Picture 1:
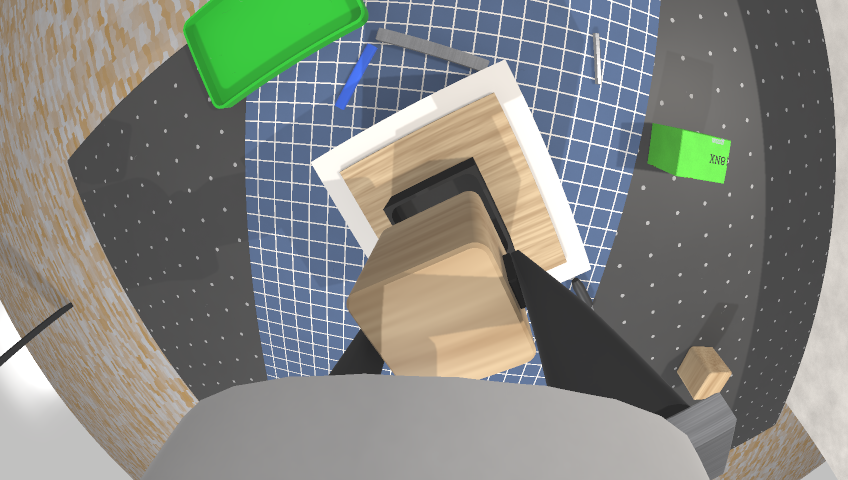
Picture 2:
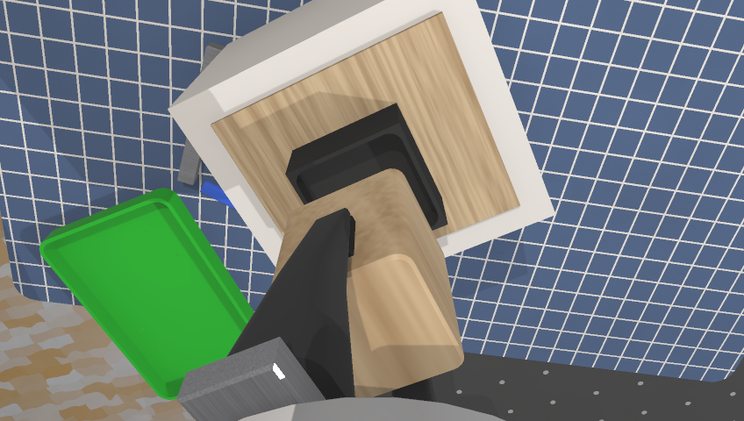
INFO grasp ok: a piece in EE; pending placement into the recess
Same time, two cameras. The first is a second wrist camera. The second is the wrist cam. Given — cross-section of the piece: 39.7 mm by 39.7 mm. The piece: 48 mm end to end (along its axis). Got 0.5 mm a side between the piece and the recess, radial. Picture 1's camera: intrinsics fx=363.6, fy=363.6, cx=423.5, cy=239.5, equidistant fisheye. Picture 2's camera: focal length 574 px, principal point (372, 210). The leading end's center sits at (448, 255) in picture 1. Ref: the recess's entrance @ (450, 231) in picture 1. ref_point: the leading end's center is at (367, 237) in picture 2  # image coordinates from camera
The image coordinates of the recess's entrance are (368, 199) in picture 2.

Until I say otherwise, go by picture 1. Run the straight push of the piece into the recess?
Yes. It's lined up and straight, so slide it straight in.
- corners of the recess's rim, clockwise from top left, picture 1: (387, 211), (473, 169), (511, 251), (430, 285)
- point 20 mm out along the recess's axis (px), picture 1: (449, 250)
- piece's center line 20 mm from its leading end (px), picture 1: (447, 281)
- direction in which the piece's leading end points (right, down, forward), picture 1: [0.09, -0.38, 0.92]
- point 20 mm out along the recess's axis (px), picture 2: (368, 228)
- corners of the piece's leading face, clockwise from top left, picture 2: (287, 213), (397, 166), (444, 260), (342, 299)
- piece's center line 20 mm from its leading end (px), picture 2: (367, 274)
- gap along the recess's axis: 25.4 mm
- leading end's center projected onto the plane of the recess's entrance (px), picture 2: (368, 200)
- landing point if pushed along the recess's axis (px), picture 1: (450, 231)
